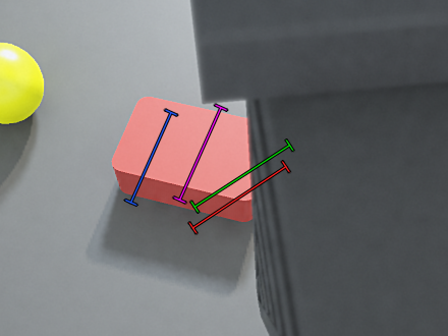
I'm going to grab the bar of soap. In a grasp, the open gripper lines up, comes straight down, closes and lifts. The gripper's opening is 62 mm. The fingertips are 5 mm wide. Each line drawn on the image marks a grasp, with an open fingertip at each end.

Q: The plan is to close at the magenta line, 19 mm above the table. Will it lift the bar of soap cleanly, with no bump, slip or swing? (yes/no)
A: yes
